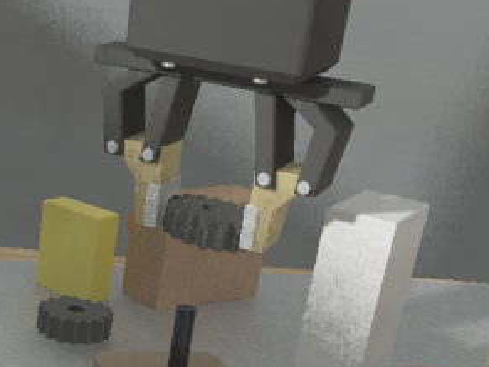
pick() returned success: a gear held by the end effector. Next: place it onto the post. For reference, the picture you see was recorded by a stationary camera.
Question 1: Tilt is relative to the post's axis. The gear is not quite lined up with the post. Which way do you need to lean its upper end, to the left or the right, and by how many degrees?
To the left, 5°

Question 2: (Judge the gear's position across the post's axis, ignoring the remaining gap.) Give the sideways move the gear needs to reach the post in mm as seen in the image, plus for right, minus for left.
-3.0 mm

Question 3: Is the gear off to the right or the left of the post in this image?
The right

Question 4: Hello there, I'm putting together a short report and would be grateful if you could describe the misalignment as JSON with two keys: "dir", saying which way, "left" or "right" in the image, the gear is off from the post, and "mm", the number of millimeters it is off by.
{"dir": "right", "mm": 3.0}
